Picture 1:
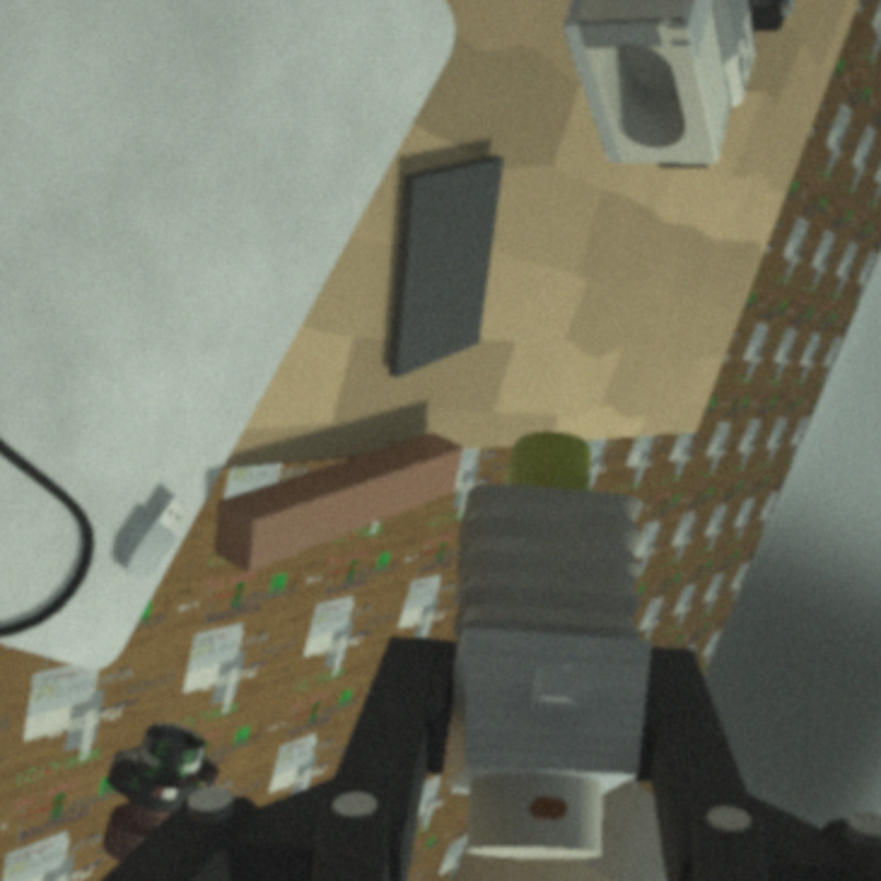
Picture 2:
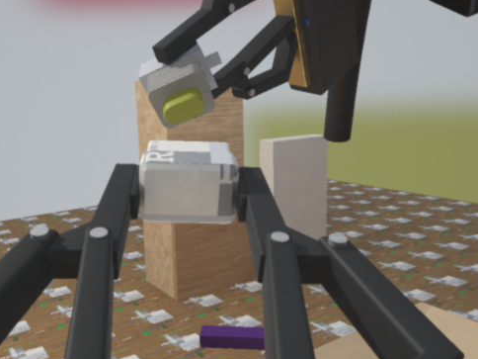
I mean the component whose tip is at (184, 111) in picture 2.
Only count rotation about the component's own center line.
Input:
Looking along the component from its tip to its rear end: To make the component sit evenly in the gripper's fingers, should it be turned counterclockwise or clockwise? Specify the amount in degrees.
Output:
6° clockwise

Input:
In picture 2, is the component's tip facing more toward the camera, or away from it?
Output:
Toward
